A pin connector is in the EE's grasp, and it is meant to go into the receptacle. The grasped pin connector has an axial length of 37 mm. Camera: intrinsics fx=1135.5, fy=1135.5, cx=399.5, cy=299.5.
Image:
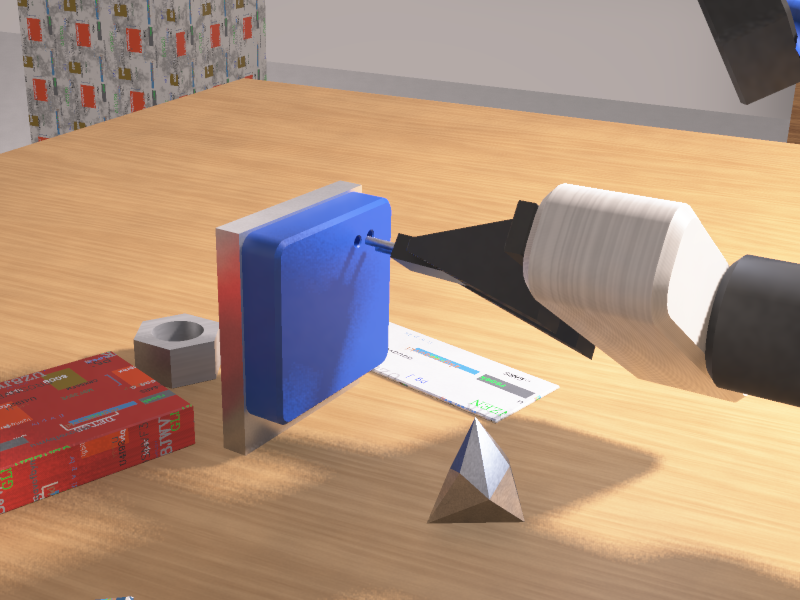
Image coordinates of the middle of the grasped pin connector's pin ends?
[372, 243]
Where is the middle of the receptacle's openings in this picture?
[364, 238]
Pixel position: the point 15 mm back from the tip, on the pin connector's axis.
[407, 253]
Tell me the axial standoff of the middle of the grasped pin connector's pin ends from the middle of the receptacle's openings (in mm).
4.0 mm
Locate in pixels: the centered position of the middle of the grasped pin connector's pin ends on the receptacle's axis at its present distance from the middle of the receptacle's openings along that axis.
[373, 240]
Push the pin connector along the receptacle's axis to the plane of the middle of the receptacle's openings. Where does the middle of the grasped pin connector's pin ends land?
[363, 241]
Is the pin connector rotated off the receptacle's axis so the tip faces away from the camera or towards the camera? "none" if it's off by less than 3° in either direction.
none
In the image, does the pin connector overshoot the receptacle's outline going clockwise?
Yes.
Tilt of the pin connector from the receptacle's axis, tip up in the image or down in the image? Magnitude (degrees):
up, 1°
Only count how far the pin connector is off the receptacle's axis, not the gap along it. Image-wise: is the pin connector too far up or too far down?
Too far down
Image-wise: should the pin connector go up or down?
Up
